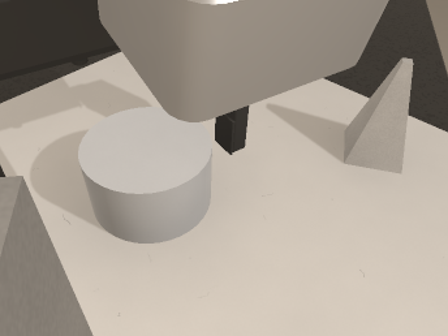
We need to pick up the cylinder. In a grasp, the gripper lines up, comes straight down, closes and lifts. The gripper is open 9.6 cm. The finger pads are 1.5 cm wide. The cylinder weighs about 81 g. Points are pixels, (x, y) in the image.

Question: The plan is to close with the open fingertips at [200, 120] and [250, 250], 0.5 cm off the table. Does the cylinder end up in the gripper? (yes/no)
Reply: no
